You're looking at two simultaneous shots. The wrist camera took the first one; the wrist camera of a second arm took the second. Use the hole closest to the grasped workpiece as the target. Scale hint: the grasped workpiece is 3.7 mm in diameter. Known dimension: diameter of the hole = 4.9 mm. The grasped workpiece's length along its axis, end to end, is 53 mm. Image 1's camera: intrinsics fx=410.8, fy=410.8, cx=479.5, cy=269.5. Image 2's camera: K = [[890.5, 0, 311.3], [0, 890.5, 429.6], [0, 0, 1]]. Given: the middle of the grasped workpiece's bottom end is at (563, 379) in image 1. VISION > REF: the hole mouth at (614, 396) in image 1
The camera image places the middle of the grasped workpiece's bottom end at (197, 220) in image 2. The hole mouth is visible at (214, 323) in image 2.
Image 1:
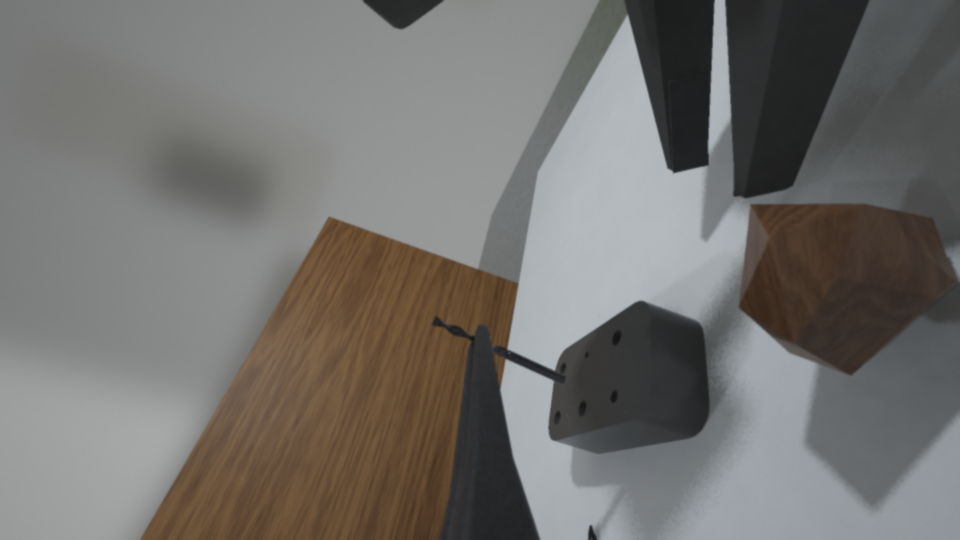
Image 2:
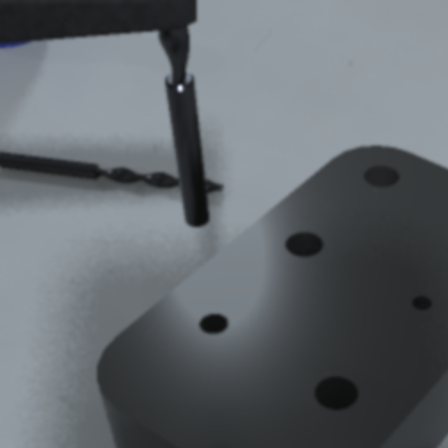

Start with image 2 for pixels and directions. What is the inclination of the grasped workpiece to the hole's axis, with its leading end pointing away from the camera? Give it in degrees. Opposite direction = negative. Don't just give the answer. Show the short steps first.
Leading end at (197, 220)
20 mm back along its center line: (182, 105)
If it were straight, that would be at (182, 93)
The difference has a component of 10.5 px closer to the camera
At about 4.44 px/mm, that's 10.5 / 4.44 = 2.4 mm
Its back end leans asin(2.4 / 20) = 7° that way, so its leading end points farther from the camera
Final answer: +7
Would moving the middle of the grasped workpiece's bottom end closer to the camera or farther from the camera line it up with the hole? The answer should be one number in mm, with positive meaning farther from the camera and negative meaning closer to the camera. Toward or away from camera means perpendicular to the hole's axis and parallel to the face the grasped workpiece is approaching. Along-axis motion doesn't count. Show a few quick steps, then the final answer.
Image 2: leading end at (197, 220), hole at (214, 323)
Image 1: leading end at (563, 379), hole at (614, 396)
Let g be the gap along the axis, d the offset away from image 2's camera, and s the offset to the right in image 2
s ≈ -0.7 mm
In image 2 it looks 15.0 mm out along the axis: 0.71 g + 0.71 d = 15.0
In image 1 it looks 0.0 mm across the axis (down is positive): 0.92 d - 0.4 s = 0.0
Solving: g = 21.4 mm, d = -0.3 mm
Final answer: +0.3
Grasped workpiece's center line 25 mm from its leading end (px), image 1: (504, 353)
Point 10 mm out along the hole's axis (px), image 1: (590, 388)
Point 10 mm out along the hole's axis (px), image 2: (208, 278)
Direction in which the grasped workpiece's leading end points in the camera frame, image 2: [-0.02, 0.52, 0.86]
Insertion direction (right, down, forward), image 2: [-0.01, 0.61, 0.79]
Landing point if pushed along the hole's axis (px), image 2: (209, 325)
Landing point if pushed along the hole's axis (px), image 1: (615, 396)
